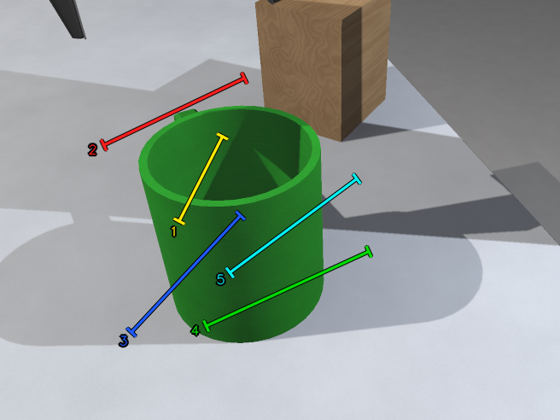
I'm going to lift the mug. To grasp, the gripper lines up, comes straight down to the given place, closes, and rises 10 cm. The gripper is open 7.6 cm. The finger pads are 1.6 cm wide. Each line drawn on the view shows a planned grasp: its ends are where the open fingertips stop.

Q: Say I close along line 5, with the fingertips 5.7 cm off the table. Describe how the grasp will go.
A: It slips out as the fingers close.
